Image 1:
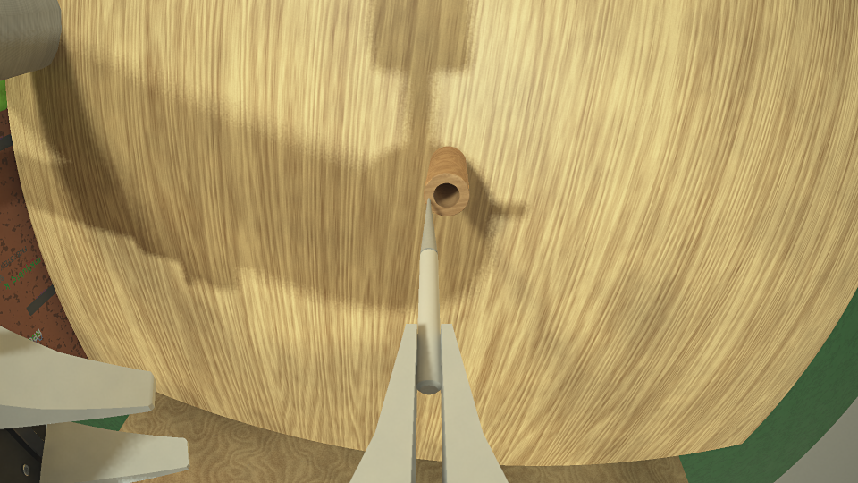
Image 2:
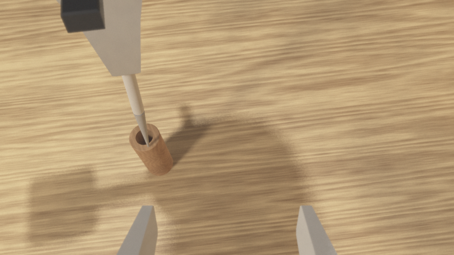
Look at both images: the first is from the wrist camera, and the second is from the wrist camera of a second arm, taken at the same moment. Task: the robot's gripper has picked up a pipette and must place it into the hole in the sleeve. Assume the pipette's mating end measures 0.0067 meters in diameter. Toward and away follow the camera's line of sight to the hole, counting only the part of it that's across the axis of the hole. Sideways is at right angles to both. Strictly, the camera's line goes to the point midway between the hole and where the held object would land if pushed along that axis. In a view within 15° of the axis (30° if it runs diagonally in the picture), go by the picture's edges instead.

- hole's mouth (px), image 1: (446,195)
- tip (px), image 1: (428,199)
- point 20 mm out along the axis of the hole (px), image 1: (445,212)
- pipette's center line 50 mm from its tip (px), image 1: (428,264)
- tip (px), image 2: (148,146)
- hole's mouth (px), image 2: (144,136)
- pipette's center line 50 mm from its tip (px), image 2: (137,105)
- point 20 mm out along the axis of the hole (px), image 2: (136,124)
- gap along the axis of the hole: 1 mm
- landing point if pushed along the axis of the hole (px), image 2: (148,146)
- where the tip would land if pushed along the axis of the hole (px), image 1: (429,198)

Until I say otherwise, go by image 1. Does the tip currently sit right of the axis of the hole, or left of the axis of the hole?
left

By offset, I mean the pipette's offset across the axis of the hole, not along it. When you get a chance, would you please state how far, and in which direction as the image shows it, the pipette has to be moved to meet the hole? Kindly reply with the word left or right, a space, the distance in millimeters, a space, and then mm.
right 8 mm

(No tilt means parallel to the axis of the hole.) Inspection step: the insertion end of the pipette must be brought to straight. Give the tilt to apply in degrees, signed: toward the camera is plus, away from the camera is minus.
-6°

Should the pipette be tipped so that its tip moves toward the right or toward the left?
Its tip should move toward the right.

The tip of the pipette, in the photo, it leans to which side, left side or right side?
left

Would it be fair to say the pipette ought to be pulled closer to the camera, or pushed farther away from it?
pulled

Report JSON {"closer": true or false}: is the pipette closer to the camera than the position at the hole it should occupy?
{"closer": false}
